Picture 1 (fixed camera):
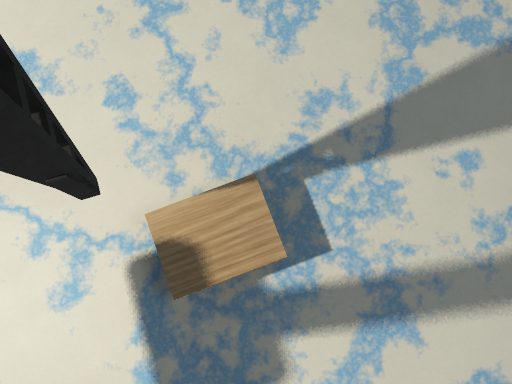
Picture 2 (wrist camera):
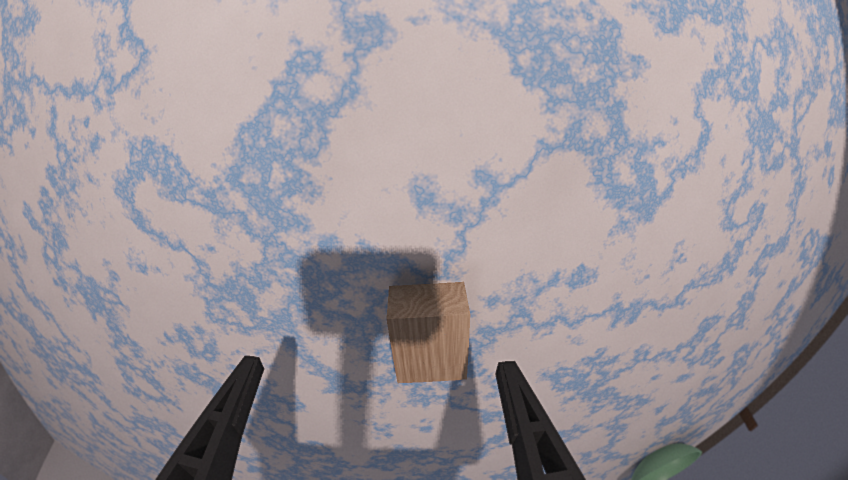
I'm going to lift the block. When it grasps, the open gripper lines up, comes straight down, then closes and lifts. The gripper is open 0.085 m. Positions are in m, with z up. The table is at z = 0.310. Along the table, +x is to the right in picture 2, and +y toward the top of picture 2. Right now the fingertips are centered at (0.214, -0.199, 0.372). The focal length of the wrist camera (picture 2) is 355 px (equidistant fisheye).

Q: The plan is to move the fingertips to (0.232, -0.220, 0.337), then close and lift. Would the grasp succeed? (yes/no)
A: no
